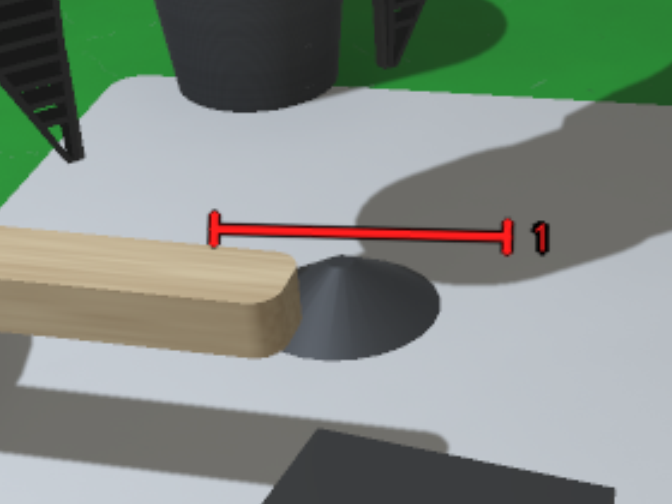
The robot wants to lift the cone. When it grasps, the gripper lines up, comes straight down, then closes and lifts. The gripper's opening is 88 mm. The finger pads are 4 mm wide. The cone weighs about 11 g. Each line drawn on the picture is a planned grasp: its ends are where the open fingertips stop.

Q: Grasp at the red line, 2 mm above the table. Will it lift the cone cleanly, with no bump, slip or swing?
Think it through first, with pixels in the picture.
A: Open fingertips: (214, 229) and (507, 237)
Way in: clear.
Between the pads: nothing. They close 12 mm to the side of it.
Answer: No.
